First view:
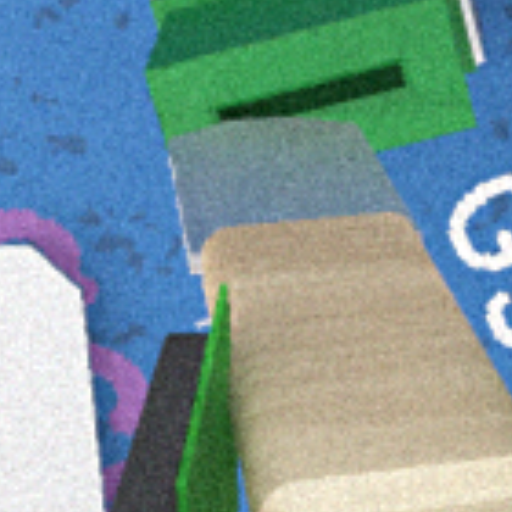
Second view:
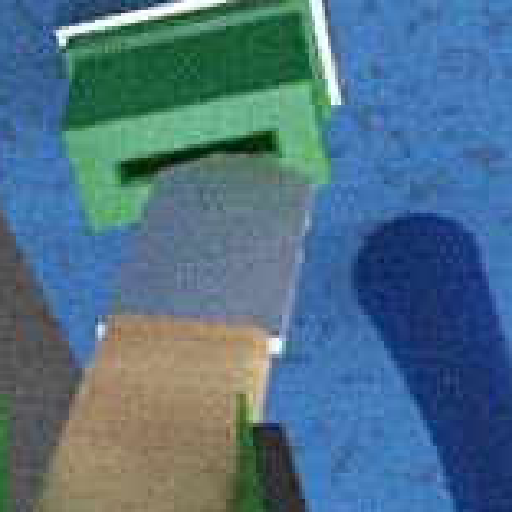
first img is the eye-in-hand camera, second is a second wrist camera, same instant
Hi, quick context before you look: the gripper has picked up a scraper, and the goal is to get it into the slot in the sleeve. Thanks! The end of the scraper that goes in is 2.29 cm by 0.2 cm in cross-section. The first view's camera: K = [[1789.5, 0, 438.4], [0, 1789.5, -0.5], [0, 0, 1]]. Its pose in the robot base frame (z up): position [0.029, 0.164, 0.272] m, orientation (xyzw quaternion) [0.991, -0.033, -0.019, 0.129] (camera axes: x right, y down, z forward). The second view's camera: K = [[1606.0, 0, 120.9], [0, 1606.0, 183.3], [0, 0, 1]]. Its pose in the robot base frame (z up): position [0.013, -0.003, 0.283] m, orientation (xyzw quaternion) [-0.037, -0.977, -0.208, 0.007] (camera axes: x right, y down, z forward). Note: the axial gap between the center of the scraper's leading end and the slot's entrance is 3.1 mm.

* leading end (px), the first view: [257, 122]
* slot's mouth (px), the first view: [311, 100]
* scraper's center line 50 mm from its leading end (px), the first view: [306, 251]
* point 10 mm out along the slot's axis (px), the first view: [310, 124]
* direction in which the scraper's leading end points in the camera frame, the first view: [-0.20, -0.19, 0.96]
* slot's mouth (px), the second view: [197, 159]
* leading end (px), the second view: [242, 157]
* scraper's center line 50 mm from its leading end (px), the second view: [189, 336]
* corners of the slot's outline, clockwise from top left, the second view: [118, 165], [272, 133], [276, 152], [123, 184]
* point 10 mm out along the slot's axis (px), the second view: [196, 186]
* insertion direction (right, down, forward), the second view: [0.05, -0.42, 0.90]
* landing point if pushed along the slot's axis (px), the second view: [241, 149]
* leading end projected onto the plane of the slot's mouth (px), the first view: [258, 115]

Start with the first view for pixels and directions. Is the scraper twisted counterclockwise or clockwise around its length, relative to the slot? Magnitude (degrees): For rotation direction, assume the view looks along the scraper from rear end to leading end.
clockwise, 12.6°

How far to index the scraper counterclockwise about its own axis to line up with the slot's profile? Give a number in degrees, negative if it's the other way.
12.6

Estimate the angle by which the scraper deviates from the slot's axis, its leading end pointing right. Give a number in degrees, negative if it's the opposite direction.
-7.9

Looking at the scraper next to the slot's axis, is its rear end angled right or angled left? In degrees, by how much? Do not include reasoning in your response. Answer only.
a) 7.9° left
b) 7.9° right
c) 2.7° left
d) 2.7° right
b

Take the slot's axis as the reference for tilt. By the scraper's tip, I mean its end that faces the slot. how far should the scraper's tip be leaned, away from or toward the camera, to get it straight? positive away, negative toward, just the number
-3.7°

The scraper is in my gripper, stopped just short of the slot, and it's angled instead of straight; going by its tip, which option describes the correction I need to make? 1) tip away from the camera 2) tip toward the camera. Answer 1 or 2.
2

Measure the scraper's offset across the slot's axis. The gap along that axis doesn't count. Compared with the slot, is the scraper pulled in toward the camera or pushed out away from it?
Pushed out

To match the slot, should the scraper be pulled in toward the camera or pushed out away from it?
Pulled in

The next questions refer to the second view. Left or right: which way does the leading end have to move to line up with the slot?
left

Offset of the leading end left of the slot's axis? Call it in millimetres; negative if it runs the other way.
-7
